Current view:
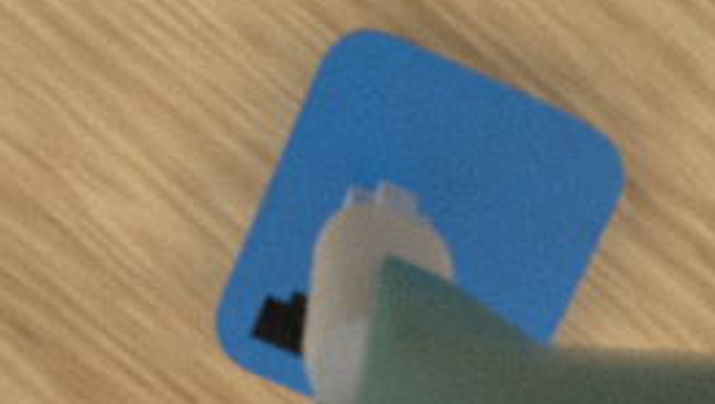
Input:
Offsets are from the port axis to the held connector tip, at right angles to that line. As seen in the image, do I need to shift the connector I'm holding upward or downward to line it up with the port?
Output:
downward
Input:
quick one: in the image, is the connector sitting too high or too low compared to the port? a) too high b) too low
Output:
a
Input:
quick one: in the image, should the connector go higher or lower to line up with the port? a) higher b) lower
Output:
b
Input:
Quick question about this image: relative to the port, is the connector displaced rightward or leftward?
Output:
It's displaced rightward.
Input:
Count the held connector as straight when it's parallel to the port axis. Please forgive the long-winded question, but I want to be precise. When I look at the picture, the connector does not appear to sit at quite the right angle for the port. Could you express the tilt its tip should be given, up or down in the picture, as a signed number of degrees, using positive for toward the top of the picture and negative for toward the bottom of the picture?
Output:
-6.1°
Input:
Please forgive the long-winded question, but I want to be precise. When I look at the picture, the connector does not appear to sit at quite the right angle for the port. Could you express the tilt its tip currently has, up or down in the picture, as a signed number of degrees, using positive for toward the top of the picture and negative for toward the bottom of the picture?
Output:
+6.1°
